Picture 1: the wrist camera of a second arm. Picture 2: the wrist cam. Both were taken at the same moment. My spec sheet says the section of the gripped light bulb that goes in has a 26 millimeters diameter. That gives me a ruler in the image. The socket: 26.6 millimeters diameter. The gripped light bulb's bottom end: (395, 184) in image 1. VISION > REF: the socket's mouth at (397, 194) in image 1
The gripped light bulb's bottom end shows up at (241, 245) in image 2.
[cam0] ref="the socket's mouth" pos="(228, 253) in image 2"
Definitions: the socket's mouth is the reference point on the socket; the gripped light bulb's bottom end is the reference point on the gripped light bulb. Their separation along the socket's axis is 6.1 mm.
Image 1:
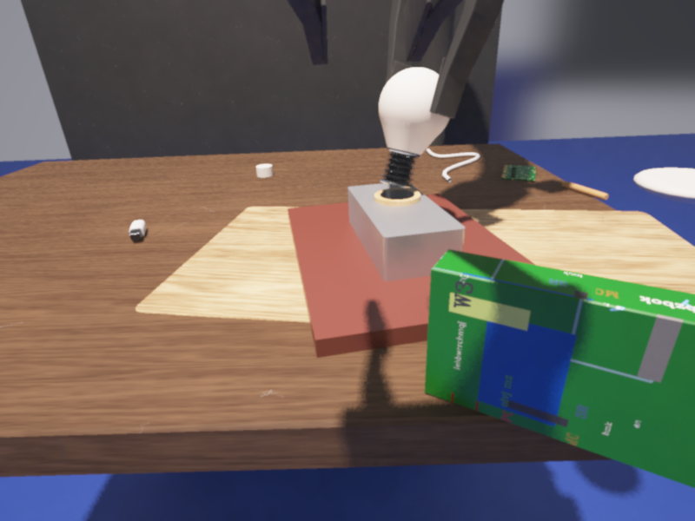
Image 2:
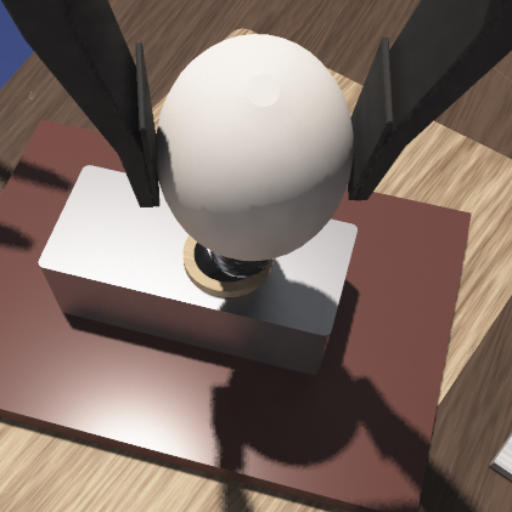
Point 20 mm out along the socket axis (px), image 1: (397, 168)
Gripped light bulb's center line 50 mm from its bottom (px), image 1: (412, 118)
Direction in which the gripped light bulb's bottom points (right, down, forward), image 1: [-0.21, 0.94, 0.27]
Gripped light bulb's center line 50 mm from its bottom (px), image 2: (251, 172)
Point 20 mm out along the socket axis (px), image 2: (228, 214)
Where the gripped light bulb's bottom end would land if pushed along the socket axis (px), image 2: (241, 256)
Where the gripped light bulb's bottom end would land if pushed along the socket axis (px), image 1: (395, 192)
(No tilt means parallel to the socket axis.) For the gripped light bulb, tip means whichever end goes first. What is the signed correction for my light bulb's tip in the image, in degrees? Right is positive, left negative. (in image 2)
2°
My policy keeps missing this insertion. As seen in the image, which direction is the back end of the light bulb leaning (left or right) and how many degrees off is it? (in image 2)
Right, 2 degrees
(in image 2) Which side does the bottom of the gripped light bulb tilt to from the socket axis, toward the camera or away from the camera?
Away
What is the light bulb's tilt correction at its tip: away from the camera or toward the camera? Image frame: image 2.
The tip needs 17° toward the camera.
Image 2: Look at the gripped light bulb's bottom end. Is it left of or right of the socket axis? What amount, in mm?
Right, 5 mm
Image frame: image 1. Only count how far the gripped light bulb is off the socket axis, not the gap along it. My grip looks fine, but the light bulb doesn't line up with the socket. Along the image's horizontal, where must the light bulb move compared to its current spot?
To the right of it.
